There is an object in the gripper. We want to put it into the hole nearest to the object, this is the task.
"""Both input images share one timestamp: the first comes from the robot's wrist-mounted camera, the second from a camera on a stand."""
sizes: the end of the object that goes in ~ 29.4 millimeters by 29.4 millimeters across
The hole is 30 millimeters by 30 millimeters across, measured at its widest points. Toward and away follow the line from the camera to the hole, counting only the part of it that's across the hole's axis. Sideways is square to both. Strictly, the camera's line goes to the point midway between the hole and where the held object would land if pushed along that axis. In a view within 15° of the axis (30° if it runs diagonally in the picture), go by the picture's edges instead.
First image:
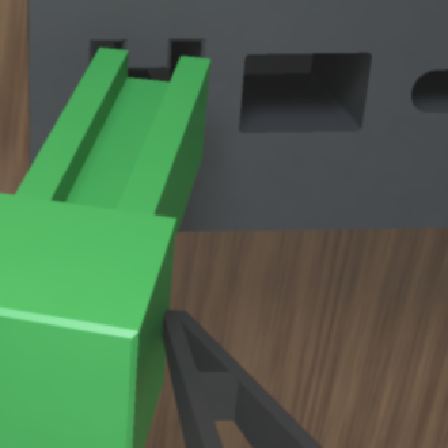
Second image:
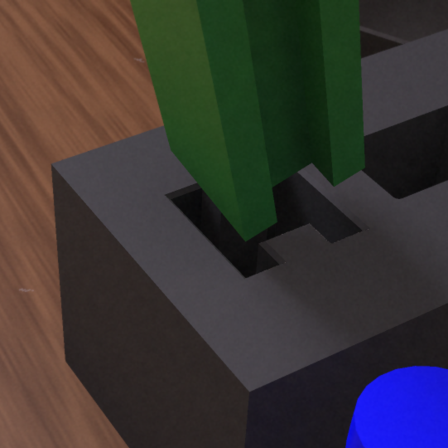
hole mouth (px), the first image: (145, 95)
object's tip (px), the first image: (151, 104)
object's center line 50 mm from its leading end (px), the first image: (109, 199)
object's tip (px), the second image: (265, 158)
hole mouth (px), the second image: (265, 211)
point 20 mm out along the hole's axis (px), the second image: (272, 134)
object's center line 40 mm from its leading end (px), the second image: (244, 25)
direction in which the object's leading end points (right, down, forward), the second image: [0.19, 0.48, 0.86]
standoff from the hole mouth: 12.8 mm
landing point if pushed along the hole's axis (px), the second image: (261, 206)
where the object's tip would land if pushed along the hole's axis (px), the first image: (146, 89)
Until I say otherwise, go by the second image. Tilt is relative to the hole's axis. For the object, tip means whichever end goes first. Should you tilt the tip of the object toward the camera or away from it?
toward
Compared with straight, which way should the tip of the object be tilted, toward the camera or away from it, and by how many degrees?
Toward the camera, 18°
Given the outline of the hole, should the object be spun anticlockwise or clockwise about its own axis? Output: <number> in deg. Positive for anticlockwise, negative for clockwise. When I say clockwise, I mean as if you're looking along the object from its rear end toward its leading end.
1
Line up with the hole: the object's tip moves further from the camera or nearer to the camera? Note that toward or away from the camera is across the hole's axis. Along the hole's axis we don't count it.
nearer
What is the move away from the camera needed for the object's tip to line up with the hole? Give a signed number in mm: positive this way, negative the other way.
-1.5
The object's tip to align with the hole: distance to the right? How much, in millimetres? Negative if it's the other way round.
0.9
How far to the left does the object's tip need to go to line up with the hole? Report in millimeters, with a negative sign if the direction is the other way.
-0.9
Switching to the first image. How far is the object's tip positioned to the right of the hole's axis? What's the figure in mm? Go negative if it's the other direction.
0.8
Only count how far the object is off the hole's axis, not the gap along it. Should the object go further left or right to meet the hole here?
left
